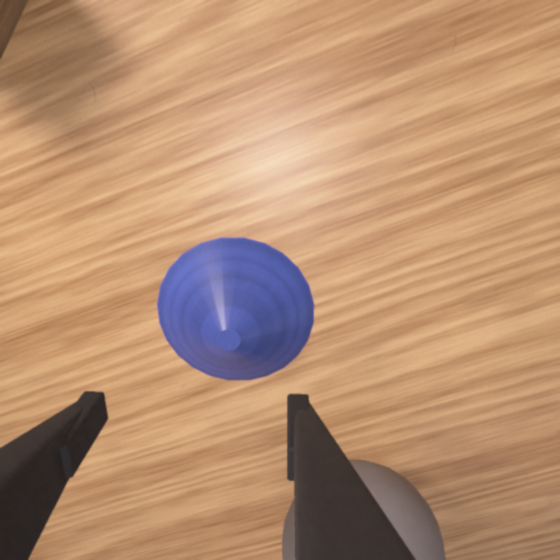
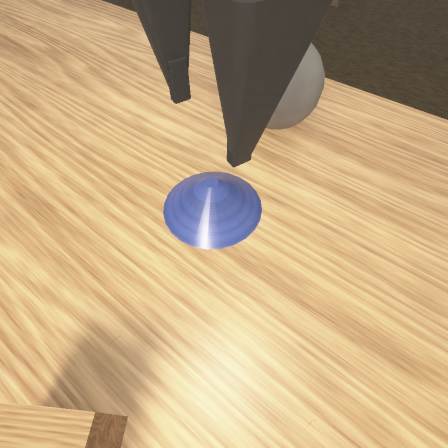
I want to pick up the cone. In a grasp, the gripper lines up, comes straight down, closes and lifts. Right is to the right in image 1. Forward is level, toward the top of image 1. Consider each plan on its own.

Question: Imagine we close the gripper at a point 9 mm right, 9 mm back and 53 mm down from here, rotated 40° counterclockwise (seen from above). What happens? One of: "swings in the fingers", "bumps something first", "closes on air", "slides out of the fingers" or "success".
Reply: slides out of the fingers

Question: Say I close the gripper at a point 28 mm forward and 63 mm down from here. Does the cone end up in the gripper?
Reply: No
